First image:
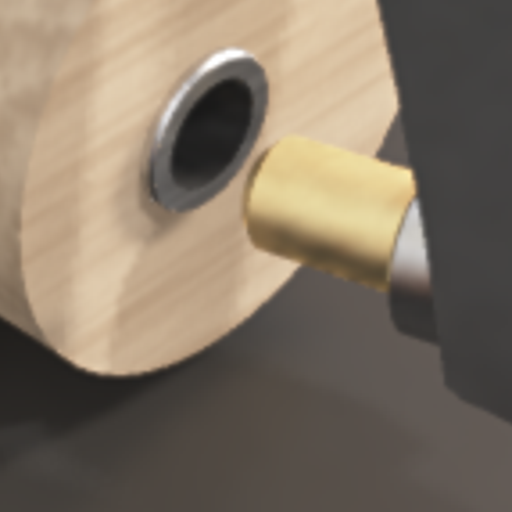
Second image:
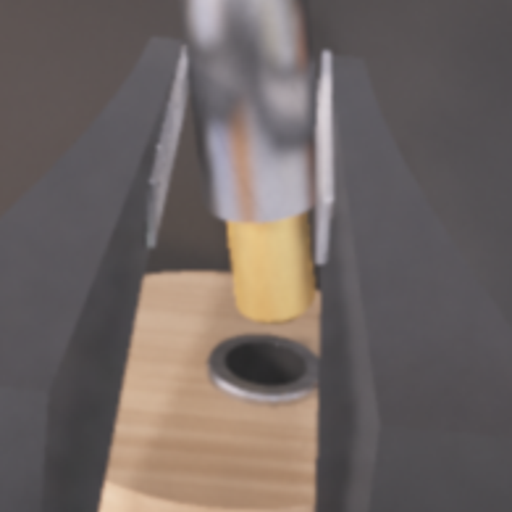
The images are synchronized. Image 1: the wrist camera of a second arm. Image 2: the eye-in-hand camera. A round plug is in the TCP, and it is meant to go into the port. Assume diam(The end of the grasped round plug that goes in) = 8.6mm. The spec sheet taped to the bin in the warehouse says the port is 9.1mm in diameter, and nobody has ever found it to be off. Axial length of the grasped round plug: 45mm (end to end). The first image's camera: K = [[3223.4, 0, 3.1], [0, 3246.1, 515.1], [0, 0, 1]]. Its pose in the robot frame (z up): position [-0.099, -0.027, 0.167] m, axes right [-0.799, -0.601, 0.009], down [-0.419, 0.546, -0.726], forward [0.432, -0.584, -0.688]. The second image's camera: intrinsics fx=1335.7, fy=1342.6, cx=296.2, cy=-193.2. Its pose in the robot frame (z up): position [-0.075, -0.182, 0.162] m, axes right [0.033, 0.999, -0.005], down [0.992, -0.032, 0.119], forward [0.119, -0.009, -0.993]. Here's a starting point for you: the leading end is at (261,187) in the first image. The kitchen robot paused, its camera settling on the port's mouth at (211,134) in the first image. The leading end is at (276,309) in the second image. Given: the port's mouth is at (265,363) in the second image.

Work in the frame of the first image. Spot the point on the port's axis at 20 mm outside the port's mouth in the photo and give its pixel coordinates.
(423,257)
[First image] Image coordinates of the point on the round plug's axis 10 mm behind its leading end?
(384,227)
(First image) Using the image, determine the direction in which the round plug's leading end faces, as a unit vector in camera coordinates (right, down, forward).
[-0.83, -0.33, 0.45]
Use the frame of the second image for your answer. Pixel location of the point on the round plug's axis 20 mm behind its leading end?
(258,139)
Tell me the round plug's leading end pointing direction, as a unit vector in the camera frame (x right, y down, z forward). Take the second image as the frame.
[0.09, 0.98, 0.20]
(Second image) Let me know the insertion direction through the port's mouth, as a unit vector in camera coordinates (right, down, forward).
[-0.10, 0.99, 0.12]
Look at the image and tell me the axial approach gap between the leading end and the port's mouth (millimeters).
5.6
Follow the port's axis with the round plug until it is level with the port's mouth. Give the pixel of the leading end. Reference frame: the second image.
(271,357)
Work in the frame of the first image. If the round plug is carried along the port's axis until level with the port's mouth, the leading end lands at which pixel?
(204,153)
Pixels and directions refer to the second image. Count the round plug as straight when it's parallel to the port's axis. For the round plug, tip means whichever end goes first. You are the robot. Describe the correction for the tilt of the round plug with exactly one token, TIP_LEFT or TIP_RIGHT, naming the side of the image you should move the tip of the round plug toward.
TIP_LEFT
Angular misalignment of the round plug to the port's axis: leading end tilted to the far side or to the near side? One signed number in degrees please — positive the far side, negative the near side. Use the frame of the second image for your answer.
5
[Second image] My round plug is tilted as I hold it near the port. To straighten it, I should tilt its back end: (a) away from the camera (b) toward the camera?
a
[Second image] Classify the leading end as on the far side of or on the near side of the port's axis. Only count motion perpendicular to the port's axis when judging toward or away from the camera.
Far side
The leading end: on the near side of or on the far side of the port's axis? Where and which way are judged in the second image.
Far side
